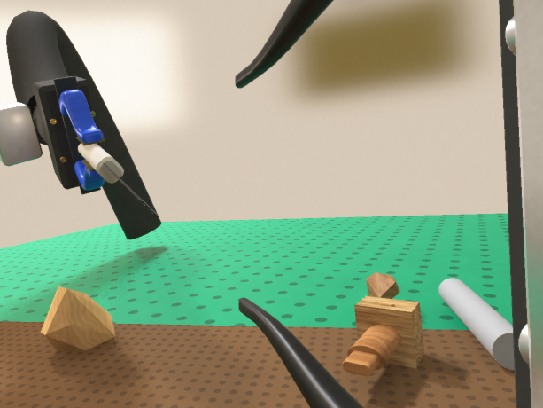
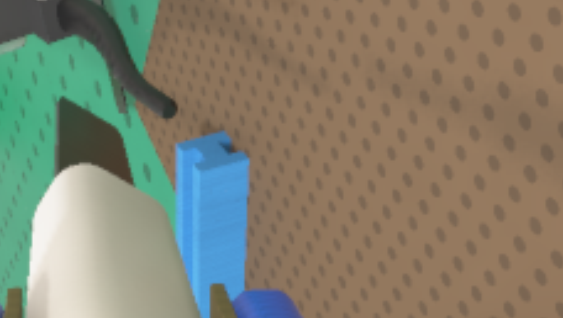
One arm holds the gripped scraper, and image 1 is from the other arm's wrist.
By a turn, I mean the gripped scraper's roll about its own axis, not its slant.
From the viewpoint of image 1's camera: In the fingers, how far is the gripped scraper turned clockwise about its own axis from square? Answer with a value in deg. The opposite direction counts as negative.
-32
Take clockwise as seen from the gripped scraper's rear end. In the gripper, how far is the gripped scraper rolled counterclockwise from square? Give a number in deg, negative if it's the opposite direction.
-32
